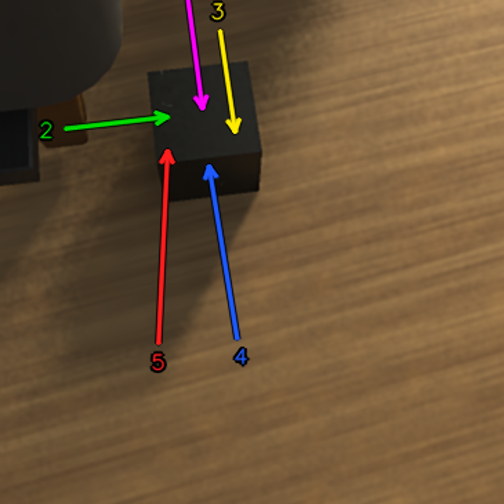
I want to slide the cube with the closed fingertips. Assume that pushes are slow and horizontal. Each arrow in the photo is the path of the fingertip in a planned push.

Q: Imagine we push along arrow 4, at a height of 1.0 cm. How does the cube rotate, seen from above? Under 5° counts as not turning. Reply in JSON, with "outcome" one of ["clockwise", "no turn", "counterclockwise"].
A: {"outcome": "no turn"}
